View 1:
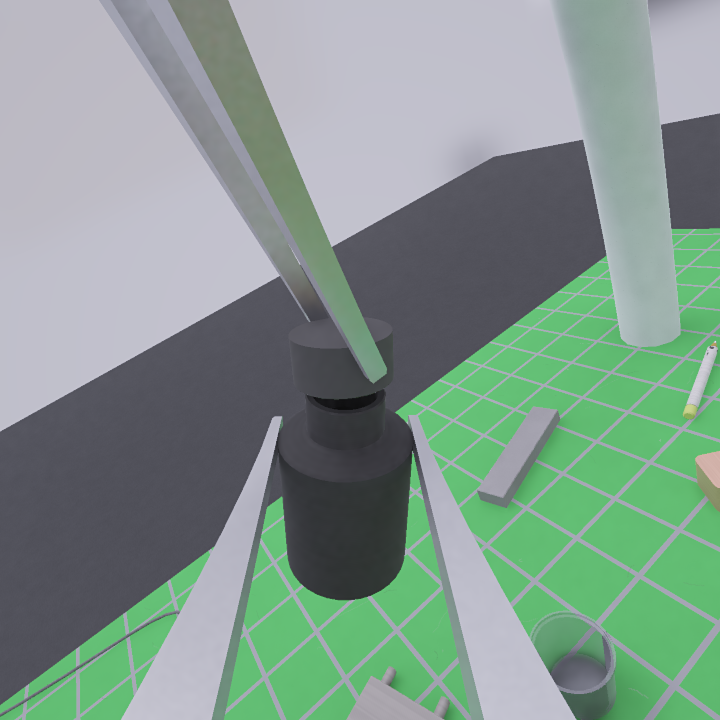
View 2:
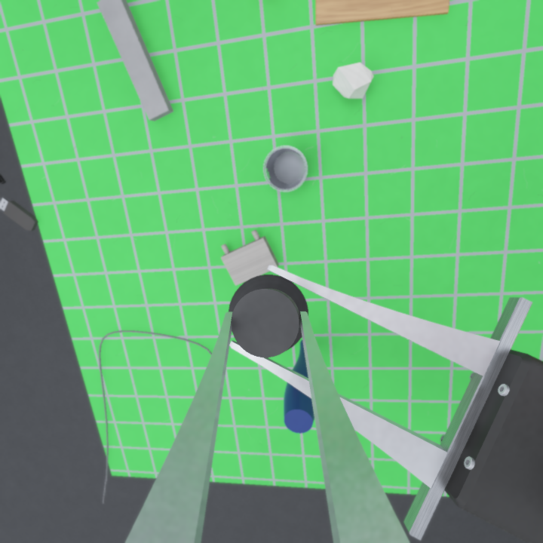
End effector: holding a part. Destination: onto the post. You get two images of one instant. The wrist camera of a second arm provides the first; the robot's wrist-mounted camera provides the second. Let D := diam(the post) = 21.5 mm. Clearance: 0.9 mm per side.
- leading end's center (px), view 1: (343, 377)
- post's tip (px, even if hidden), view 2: (268, 317)
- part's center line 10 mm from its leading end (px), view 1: (341, 341)
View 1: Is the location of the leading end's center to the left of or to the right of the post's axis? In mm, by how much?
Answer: 0.4 mm left
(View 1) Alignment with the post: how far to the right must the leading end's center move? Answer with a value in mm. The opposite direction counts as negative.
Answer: 0.4
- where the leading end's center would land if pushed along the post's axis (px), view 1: (343, 392)
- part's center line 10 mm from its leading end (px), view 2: (265, 322)
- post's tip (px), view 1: (345, 391)
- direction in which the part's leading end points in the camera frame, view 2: [0.11, 0.03, 0.99]
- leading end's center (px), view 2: (268, 319)
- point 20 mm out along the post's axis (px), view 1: (345, 322)
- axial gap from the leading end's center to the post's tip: 4.4 mm
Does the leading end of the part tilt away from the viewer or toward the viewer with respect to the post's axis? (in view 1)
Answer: toward
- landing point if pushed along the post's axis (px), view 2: (268, 318)
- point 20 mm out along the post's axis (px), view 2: (269, 322)
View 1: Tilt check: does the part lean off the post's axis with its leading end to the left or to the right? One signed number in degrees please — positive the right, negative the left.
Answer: 3.3
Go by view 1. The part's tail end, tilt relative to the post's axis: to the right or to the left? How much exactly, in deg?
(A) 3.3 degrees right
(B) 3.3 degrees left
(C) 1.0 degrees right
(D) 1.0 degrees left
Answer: B
